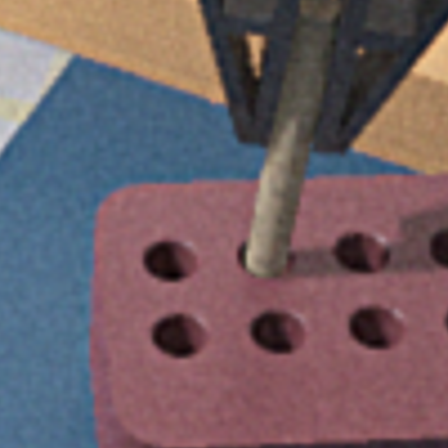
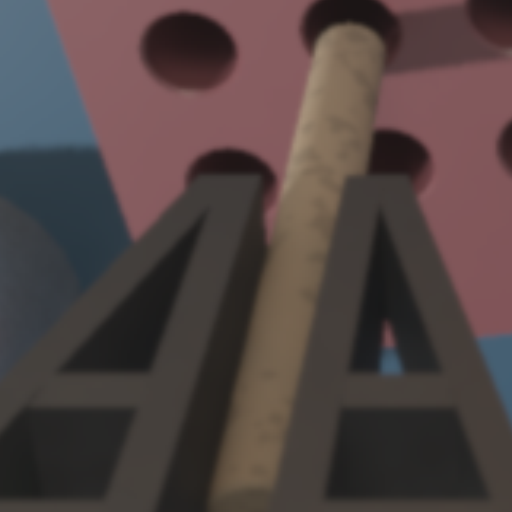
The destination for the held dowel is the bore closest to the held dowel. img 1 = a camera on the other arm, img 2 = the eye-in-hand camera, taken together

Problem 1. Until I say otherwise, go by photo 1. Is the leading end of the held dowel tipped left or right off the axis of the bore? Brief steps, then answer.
Leading end at (265, 263)
30 mm back along its center line: (302, 84)
If it were straight, that would be at (291, 82)
The difference has a component of 10.7 px right
At about 9.25 px/mm, that's 10.7 / 9.25 = 1.2 mm
Its tail end leans asin(1.2 / 30) = 2° that way, so its leading end points left
=> Left
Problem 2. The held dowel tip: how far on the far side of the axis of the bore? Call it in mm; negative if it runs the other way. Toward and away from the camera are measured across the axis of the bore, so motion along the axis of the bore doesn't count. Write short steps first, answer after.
Photo 1: leading end at (265, 263), bore at (266, 256)
Photo 2: leading end at (351, 52), bore at (351, 33)
Let g be the gap along the axis, d the offset away from photo 1's camera, and s the offset to the right in photo 1
s ≈ 0.0 mm
In photo 1 it looks -0.9 mm out along the axis: 0.66 g + 0.75 d = -0.9
In photo 2 it looks 1.3 mm out along the axis: 0.55 g - 0.82 d - 0.19 s = 1.3
Solving: g = 0.2 mm, d = -1.4 mm
=> -1.4
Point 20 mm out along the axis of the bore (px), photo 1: (283, 139)
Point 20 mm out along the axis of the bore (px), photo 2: (300, 212)
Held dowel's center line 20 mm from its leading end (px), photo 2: (313, 234)
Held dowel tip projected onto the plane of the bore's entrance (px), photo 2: (351, 50)
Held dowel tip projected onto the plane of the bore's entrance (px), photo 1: (265, 264)
